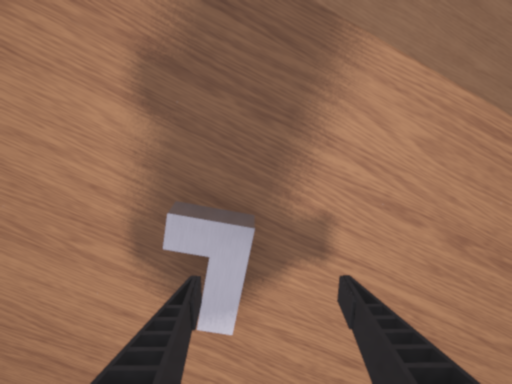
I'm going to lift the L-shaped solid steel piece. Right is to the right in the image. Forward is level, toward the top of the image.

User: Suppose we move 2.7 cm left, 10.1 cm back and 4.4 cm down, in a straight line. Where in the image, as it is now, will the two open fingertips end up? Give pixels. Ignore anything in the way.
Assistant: (179, 378) and (273, 377)

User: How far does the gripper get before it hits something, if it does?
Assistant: All the way
